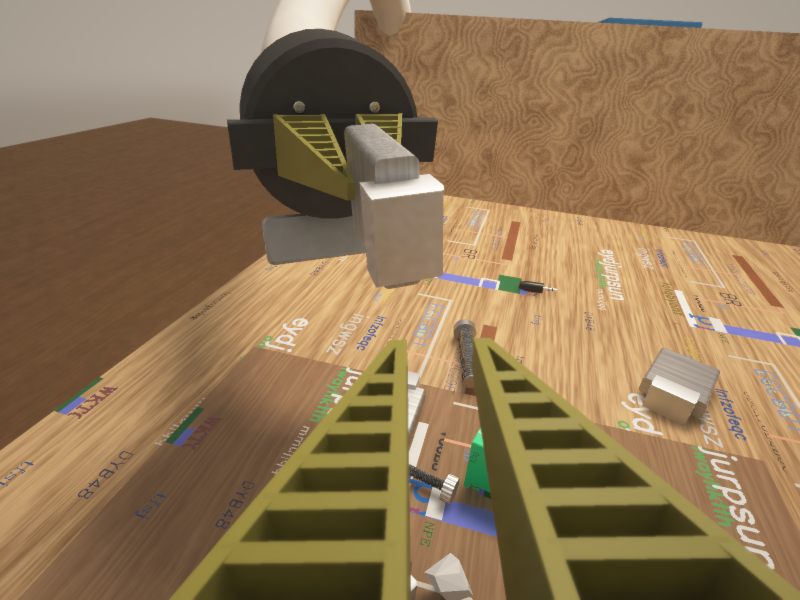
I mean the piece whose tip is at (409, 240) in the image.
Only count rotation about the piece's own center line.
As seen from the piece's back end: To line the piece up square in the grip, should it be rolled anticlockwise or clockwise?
Anticlockwise

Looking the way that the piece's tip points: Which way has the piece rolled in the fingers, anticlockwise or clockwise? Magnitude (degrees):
5 degrees clockwise
